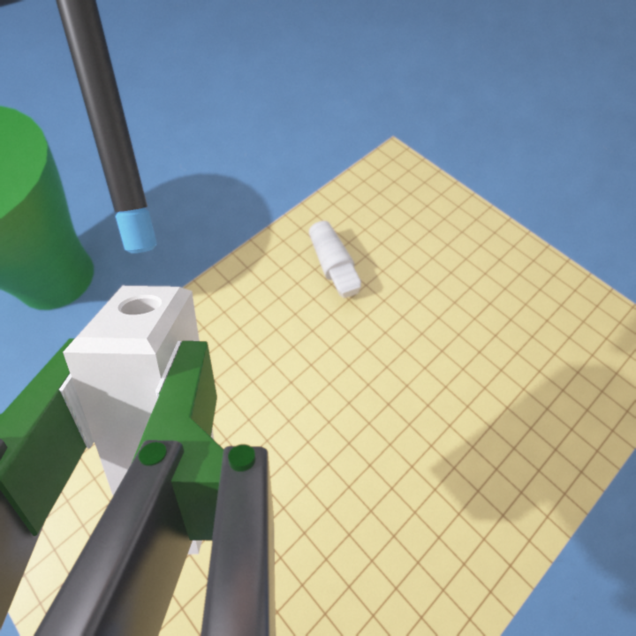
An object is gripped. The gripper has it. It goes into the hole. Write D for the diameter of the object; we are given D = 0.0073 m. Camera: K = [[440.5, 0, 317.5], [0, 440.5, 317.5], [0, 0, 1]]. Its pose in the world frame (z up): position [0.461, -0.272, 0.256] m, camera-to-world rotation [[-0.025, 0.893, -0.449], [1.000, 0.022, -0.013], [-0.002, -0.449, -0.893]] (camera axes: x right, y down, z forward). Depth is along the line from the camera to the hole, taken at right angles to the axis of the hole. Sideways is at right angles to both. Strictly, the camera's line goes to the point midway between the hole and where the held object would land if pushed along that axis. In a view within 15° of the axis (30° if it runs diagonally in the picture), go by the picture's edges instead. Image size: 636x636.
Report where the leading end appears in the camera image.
(142, 250)
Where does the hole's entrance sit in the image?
(139, 304)
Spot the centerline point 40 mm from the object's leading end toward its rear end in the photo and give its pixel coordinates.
(91, 57)
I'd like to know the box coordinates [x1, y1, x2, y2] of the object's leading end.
[130, 247, 153, 253]
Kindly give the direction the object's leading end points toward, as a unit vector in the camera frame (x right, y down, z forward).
[0.11, 0.92, 0.36]
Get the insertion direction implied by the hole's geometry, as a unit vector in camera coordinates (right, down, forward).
[-0.01, 0.86, 0.51]
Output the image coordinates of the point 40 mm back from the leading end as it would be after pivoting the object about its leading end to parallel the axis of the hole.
(101, 53)
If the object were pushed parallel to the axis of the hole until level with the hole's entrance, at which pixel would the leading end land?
(150, 289)
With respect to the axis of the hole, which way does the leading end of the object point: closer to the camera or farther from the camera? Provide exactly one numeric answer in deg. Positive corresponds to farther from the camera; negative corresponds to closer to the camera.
-11
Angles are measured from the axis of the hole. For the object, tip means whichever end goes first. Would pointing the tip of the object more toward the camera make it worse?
Yes
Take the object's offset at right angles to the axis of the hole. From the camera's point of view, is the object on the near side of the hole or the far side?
The far side.
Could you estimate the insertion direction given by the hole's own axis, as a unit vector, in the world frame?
[0.54, 0.00, -0.84]
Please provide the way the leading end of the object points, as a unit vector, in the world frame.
[0.66, 0.13, -0.74]
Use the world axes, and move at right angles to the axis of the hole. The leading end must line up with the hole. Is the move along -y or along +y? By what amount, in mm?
+y, 0.2 mm
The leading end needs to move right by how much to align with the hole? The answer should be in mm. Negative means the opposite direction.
-3.0
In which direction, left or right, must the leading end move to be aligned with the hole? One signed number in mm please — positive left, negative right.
+3.0
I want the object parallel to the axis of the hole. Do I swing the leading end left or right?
Left
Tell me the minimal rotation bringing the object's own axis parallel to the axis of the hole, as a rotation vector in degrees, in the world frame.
[-6, 9, -4]
